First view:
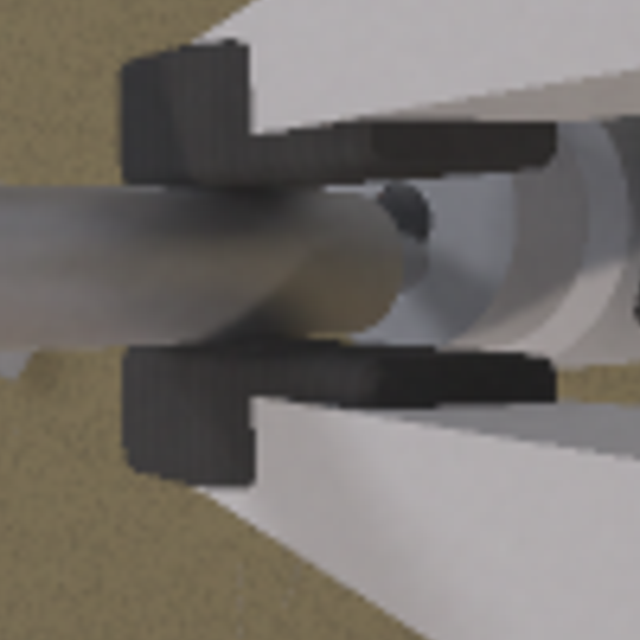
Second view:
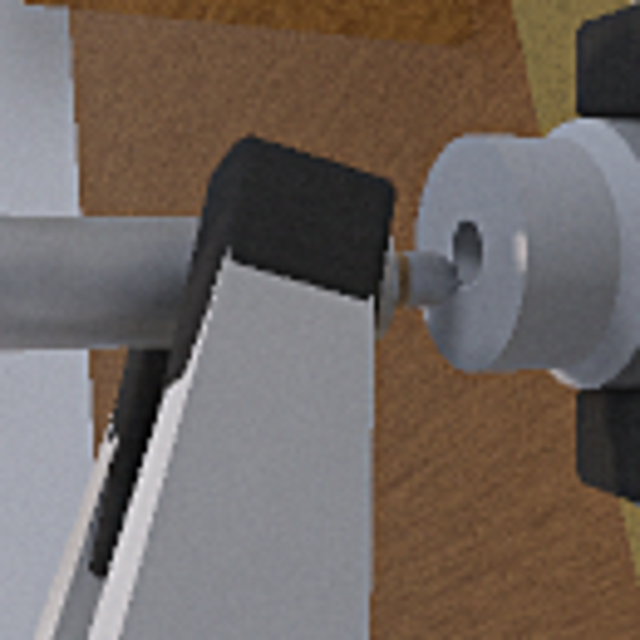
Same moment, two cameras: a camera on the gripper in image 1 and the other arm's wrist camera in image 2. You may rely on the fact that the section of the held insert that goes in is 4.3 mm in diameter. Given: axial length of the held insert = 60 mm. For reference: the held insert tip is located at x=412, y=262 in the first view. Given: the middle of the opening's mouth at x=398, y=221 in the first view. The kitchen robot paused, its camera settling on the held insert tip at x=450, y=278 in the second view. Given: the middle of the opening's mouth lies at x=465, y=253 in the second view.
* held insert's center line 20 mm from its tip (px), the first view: x=185, y=265
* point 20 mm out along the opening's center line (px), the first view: x=173, y=220
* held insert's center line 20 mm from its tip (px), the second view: x=191, y=281
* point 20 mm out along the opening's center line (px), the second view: x=202, y=254
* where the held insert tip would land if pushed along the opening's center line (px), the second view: x=452, y=278
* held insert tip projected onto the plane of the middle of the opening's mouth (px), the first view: x=413, y=262
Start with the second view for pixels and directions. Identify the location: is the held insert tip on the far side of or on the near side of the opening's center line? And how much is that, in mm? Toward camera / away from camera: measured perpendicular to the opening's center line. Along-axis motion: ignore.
far side, 2.2 mm
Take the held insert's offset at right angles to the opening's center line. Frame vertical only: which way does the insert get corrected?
Toward the top
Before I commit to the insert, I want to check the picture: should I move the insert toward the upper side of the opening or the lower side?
Move it toward the upper side in the picture.
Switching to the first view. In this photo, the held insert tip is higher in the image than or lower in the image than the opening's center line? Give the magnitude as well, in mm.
lower, 2.6 mm
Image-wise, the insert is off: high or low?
Low
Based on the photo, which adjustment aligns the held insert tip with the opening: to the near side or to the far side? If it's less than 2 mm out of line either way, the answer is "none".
none
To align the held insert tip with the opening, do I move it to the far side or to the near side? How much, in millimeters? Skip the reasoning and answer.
far side, 1.2 mm
